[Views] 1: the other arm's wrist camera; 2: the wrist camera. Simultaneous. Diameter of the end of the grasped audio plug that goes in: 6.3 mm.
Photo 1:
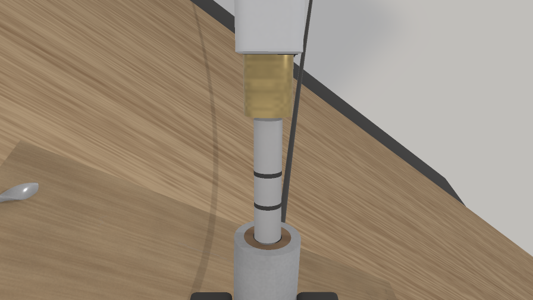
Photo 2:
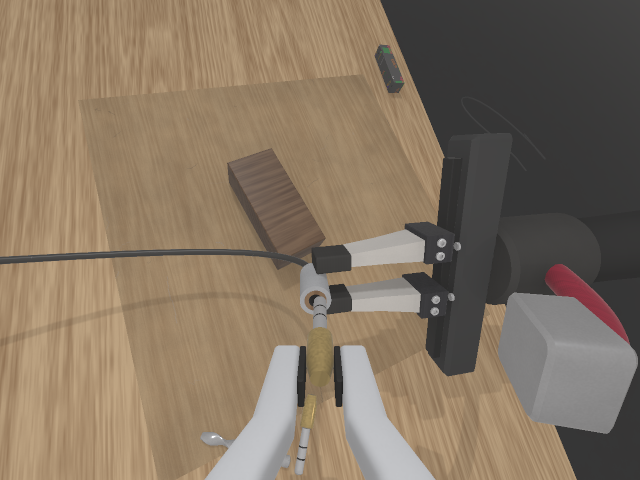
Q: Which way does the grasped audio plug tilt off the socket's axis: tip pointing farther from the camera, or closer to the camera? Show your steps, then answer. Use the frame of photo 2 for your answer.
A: Tip at (319, 300)
50 mm back along its center line: (319, 374)
If it were straight, that would be at (328, 370)
The difference has a component of 3.1 px farther from the camera
At about 2.35 px/mm, that's 3.1 / 2.35 = 1.3 mm
Its back end leans asin(1.3 / 50) = 1° that way, so its tip points closer to the camera
So: closer
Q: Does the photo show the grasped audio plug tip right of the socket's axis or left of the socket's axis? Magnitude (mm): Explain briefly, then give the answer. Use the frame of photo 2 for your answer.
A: Tip at (319, 300), socket at (315, 300)
Gap along the axis ≈ 0.3 mm
Pushed straight in, it lands at (319, 300)
Its miss has a component of 4.3 px right
Scale that way ≈ 1.93 px/mm
Offset = 4.3 / 1.93 = 2.2 mm
So: right, 2.2 mm
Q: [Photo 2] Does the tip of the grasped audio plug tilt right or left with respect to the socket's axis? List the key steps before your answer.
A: Tip at (319, 300)
50 mm back along its center line: (319, 374)
If it were straight, that would be at (328, 370)
The difference has a component of 9.1 px left
At about 2.86 px/mm, that's 9.1 / 2.86 = 3.2 mm
Its back end leans asin(3.2 / 50) = 4° that way, so its tip points right
So: right
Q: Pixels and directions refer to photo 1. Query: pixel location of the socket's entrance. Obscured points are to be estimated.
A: (267, 236)
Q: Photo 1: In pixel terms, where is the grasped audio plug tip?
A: (267, 240)
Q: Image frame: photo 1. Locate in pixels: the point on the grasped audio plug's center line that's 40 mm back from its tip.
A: (268, 67)
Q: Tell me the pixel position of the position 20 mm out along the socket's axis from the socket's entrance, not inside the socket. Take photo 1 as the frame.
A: (270, 158)
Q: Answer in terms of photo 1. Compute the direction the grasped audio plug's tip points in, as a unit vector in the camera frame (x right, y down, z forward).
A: [0.00, 0.97, 0.23]
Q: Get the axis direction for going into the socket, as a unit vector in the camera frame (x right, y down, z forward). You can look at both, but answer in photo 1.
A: [-0.03, 0.96, 0.29]
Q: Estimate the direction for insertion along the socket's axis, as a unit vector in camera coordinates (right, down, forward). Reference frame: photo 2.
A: [-0.06, -0.28, 0.96]
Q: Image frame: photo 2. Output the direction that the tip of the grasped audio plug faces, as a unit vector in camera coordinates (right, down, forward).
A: [0.00, -0.31, 0.95]
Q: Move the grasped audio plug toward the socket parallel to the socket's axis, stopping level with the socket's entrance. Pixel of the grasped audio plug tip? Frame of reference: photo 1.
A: (267, 241)
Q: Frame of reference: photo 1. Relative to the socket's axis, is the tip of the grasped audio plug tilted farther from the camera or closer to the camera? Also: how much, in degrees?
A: closer, 4°
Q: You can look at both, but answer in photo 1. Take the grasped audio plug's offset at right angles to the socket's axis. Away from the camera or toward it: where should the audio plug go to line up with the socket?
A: Away from it
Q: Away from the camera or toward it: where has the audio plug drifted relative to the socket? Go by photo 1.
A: Toward it
